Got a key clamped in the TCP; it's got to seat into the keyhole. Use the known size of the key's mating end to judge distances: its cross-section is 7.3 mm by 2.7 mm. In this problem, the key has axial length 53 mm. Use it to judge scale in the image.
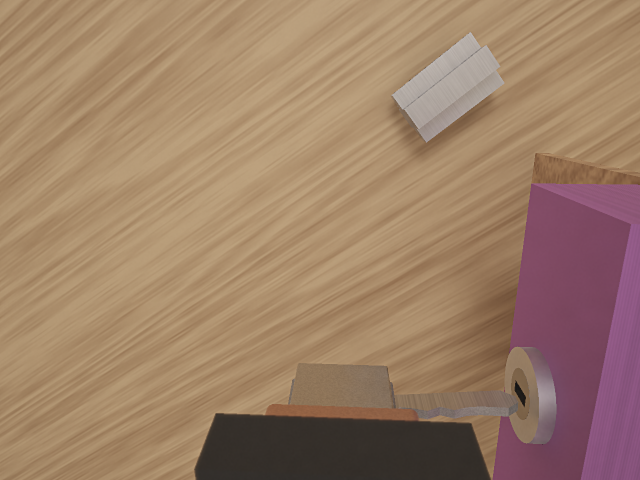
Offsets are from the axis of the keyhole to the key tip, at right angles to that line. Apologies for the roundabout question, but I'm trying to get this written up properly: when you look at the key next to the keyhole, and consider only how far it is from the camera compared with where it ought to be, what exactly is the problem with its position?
It's too close to the camera
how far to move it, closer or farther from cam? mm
farther, 3.9 mm
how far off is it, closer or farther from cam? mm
closer, 3.9 mm
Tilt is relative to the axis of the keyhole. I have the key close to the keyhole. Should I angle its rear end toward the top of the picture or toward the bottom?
Top
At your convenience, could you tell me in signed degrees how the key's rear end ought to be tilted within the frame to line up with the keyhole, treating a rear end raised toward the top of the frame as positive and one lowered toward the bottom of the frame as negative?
+5°
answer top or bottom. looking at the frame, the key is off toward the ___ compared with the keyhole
bottom
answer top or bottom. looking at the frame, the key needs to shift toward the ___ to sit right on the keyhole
top
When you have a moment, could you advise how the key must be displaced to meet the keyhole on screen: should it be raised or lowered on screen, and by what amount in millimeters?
Raised, 2.6 mm
